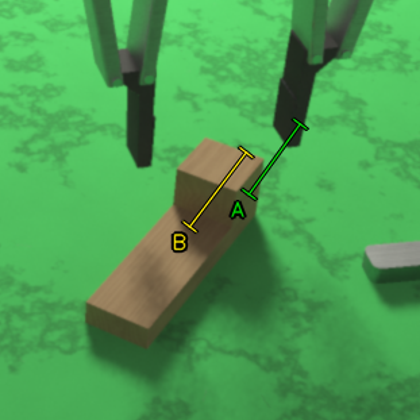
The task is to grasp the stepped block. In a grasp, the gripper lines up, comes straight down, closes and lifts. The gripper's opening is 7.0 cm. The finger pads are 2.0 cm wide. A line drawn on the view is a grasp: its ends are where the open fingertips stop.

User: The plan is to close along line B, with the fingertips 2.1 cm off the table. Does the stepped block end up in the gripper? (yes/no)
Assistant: yes
